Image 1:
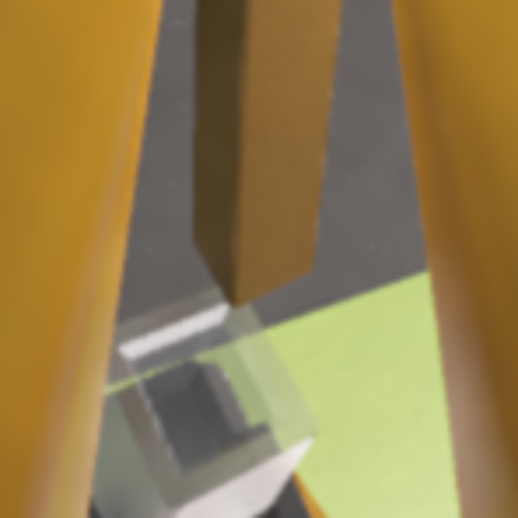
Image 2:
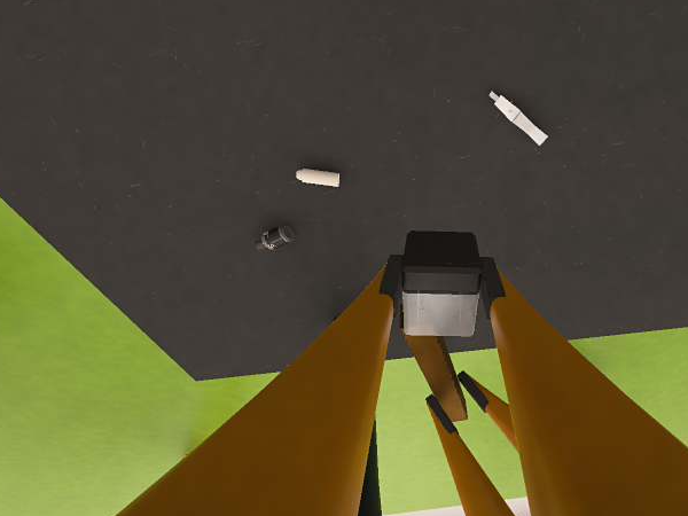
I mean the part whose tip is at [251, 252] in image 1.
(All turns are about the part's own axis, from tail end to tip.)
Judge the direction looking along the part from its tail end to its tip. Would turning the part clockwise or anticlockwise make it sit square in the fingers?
clockwise

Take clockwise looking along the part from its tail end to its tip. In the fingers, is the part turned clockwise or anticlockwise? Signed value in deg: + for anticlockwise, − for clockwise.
30
